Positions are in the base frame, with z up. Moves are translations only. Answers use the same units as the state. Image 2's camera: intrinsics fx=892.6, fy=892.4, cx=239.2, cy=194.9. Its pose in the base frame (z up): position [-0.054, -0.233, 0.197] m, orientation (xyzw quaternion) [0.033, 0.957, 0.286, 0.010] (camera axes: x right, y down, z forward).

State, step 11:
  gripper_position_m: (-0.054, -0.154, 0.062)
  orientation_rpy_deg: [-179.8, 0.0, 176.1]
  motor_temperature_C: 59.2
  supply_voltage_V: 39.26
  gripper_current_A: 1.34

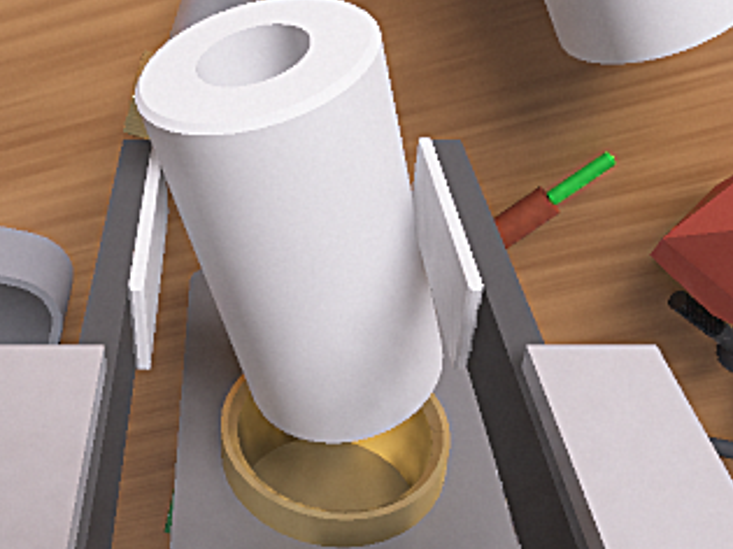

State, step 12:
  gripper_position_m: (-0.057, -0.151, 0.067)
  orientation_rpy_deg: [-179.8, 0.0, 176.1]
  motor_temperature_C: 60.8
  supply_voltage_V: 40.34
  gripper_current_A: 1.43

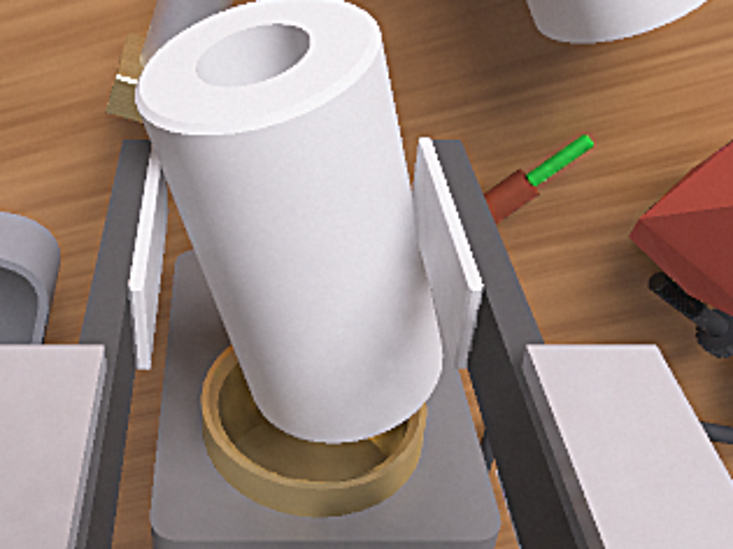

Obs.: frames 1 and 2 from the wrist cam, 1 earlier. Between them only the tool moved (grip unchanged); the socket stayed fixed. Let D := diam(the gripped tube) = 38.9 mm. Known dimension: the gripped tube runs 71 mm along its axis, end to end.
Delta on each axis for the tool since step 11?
(-0.003, 0.003, 0.005)
